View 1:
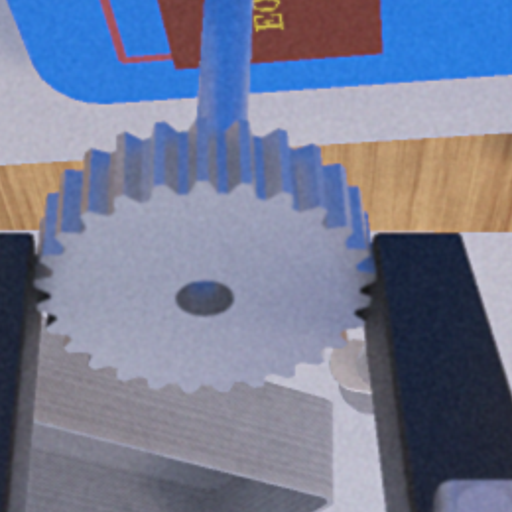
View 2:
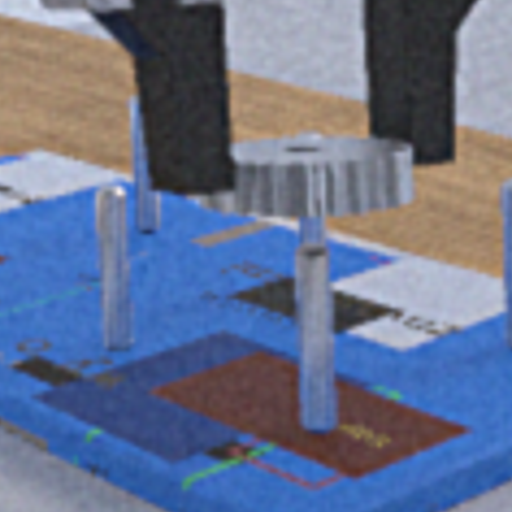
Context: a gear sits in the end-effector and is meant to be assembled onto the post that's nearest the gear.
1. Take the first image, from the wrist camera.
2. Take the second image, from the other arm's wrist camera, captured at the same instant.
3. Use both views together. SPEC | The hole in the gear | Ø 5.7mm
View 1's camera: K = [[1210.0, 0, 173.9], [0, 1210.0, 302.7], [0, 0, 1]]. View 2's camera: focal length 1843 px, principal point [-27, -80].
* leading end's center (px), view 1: [203, 237]
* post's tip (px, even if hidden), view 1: [219, 170]
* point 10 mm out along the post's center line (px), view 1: [215, 252]
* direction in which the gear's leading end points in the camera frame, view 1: [0.00, -0.79, 0.61]
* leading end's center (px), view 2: [305, 200]
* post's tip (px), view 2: [311, 246]
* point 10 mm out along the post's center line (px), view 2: [308, 183]
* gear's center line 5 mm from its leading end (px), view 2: [304, 167]
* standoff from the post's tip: 7.7 mm
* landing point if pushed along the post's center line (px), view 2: [308, 249]
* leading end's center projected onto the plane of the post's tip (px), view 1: [207, 175]

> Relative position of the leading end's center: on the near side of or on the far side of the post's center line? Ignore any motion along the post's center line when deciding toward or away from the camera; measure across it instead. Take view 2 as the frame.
near side

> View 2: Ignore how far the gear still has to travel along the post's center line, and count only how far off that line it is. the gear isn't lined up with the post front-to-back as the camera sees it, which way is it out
forward, toward the camera

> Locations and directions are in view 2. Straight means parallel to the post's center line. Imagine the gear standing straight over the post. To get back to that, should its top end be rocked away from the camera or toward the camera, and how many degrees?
Toward the camera, 7 degrees.

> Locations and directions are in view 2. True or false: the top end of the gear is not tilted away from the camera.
False

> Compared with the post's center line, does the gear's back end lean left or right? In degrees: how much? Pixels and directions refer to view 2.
left, 1 degree

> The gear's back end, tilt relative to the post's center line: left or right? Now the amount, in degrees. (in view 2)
left, 1 degree

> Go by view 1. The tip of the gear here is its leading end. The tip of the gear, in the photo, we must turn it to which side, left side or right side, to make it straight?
right

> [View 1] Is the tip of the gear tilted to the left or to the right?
The tip is tilted to the left.
